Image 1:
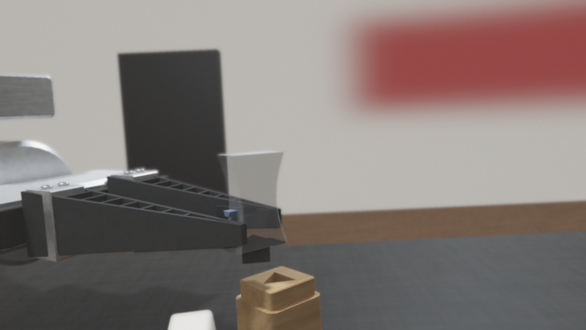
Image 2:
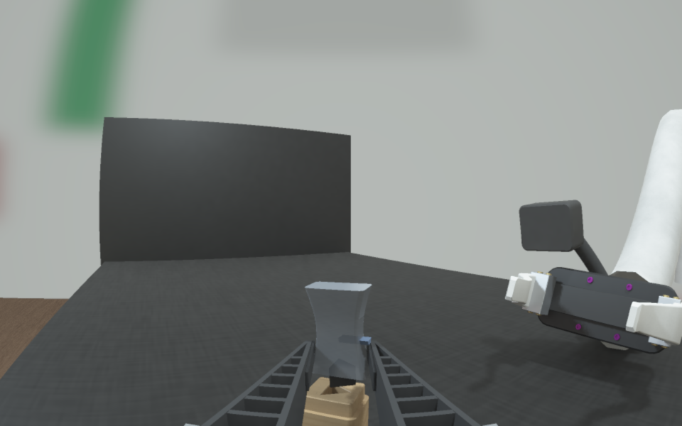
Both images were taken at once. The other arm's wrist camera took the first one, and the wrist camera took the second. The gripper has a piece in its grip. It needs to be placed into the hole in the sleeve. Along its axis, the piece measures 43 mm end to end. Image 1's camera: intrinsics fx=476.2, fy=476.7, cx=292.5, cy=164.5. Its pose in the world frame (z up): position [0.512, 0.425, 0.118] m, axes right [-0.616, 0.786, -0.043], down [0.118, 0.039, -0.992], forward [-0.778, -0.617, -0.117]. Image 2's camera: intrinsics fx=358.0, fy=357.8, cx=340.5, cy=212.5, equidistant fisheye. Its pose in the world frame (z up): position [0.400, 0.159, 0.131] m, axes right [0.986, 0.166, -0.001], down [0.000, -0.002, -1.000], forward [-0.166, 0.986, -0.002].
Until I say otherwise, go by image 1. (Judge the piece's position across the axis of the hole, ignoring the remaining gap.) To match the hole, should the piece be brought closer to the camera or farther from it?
Closer

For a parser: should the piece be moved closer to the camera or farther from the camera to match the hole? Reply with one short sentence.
It should be moved closer to the camera.

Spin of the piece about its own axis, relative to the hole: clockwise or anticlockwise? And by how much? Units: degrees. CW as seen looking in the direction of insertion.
2 degrees clockwise

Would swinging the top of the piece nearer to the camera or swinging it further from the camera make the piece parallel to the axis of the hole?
nearer
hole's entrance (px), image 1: [277, 278]
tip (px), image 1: [255, 260]
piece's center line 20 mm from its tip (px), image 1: [253, 211]
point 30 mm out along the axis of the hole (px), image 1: [273, 204]
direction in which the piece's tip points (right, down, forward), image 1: [0.03, 1.00, 0.09]
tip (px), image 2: [341, 383]
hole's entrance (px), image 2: [334, 389]
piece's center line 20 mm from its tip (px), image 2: [340, 340]
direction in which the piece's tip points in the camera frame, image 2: [0.03, 1.00, 0.01]
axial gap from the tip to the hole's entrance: 7.3 mm
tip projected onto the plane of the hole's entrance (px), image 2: [341, 397]
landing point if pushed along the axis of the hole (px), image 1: [256, 278]

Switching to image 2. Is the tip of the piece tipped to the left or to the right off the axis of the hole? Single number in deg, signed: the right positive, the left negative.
2

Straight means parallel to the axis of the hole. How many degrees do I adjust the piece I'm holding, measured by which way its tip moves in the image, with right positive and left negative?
-2°
